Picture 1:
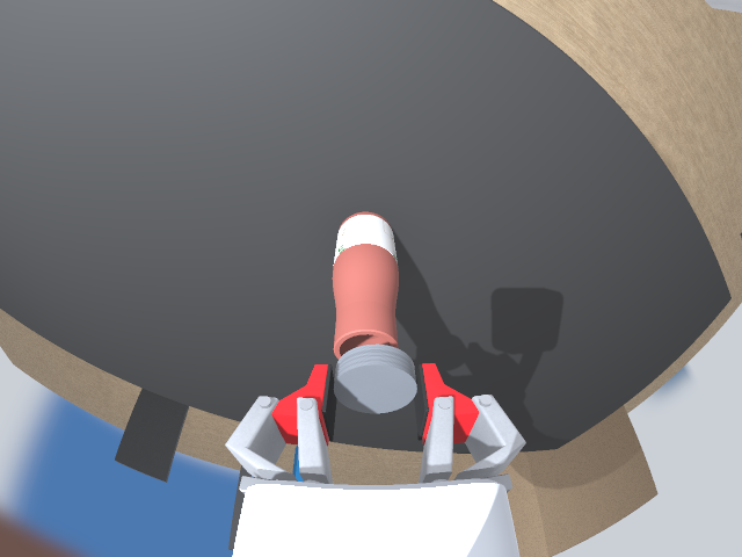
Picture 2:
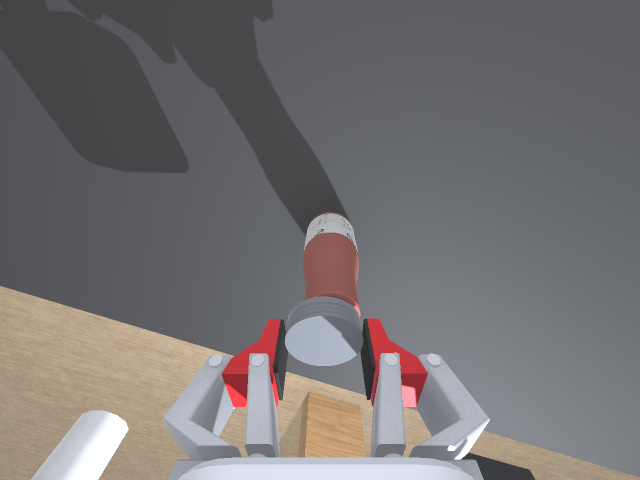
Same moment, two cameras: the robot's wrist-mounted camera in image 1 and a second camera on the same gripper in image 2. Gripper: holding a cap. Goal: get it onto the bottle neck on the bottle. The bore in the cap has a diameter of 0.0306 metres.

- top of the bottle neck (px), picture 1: [366, 351]
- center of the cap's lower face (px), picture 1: [375, 371]
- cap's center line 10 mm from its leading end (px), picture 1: [375, 389]
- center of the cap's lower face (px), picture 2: [323, 322]
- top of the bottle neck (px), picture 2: [331, 315]
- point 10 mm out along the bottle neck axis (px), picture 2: [332, 330]
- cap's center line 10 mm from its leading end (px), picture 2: [324, 340]
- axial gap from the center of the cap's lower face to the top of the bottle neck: 8.4 mm
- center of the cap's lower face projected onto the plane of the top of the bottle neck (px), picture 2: [324, 310]
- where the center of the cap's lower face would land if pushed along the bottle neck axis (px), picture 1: [374, 355]
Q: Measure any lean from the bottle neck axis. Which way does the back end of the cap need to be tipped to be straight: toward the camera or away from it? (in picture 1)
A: The back end needs to be tipped away from the camera.
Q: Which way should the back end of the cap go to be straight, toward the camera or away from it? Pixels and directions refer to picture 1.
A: Away from the camera, by 6°.
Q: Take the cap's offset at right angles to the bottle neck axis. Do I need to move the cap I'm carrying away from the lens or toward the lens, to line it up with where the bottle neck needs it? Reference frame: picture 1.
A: I need to move it toward the lens.
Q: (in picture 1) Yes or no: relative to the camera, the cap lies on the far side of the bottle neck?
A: Yes
